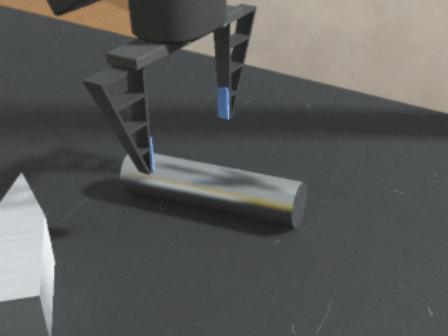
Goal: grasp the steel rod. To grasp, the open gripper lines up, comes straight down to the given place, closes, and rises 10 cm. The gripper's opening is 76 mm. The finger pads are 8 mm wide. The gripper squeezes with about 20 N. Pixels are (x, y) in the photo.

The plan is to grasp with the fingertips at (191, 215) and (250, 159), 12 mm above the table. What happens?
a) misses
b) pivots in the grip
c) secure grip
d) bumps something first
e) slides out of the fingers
c
